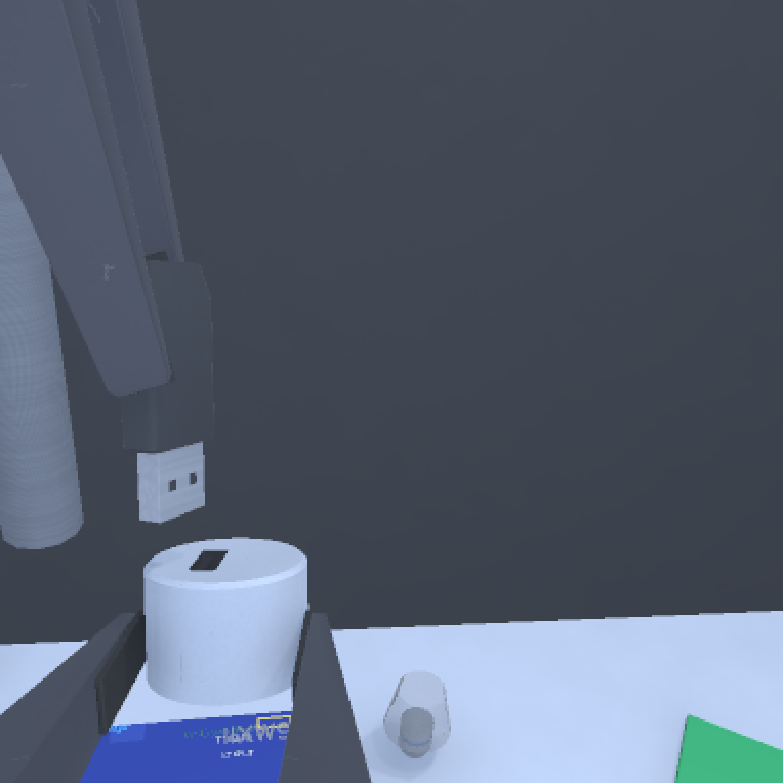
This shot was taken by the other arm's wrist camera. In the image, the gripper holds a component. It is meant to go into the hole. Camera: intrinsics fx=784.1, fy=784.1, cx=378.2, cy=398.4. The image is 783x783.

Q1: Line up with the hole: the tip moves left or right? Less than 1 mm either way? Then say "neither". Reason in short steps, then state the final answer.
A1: Tip at (173, 513), hole at (209, 559)
Gap along the axis ≈ 10.2 mm
Pushed straight in, it lands at (174, 571)
Its miss has a component of 34.7 px left
Scale that way ≈ 5.84 px/mm
Offset = 34.7 / 5.84 = 5.9 mm
Answer: right
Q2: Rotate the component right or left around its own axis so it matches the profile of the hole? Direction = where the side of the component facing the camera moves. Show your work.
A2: Across its tip, its midline runs from (162, 511) to (183, 514)
Matched to the hole, that would run from (160, 513) to (186, 513)
So it's rolled about 24° left
Answer: right
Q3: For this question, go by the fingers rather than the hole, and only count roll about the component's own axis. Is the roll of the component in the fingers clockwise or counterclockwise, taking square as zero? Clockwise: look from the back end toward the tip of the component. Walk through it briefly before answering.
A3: Across its tip, its midline runs from (162, 511) to (183, 514)
Square in the fingers, that would run from (160, 513) to (186, 513)
So it's rolled about 24° clockwise
Answer: clockwise
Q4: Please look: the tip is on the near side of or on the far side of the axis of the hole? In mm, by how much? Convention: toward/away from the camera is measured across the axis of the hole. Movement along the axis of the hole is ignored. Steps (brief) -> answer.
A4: Tip at (173, 513), hole at (209, 559)
Gap along the axis ≈ 10.2 mm
Pushed straight in, it lands at (174, 571)
Its miss has a component of 8.9 px to the near side
Scale that way ≈ 1.66 px/mm
Offset = 8.9 / 1.66 = 5.4 mm
Answer: near side, 5.4 mm
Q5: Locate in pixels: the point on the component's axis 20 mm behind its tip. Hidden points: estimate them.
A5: (169, 397)
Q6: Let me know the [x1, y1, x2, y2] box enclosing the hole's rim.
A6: [187, 550, 228, 570]
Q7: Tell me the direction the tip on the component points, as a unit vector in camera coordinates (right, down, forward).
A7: [0.00, 0.99, 0.13]
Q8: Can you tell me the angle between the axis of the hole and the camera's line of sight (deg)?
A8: 74°
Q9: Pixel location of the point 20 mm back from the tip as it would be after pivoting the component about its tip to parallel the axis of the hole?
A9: (170, 396)
